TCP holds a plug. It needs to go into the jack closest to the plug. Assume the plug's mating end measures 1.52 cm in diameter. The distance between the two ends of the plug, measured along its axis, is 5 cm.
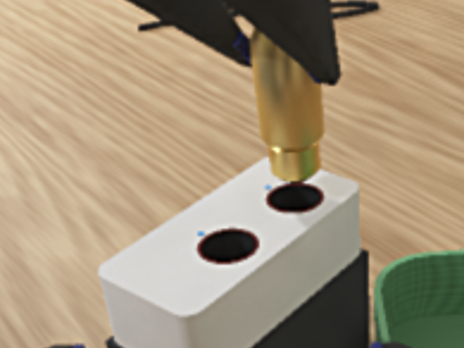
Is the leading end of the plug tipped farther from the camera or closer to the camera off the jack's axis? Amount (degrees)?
2° farther
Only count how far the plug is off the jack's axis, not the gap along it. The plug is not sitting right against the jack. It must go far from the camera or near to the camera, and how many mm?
Near to the camera, by 4 mm.
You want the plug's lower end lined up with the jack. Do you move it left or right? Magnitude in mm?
1 mm left
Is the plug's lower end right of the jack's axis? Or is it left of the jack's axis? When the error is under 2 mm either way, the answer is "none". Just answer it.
none
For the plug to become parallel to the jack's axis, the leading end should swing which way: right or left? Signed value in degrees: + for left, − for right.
+1
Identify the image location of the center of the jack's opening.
[294, 197]
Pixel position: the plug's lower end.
[296, 173]
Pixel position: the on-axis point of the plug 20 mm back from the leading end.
[290, 114]
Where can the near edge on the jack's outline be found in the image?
[295, 211]
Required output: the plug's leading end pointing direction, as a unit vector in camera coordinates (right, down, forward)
[0.09, 0.80, 0.60]
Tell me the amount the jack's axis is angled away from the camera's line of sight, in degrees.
58
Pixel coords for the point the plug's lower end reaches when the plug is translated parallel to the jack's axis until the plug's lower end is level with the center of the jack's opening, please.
[297, 190]
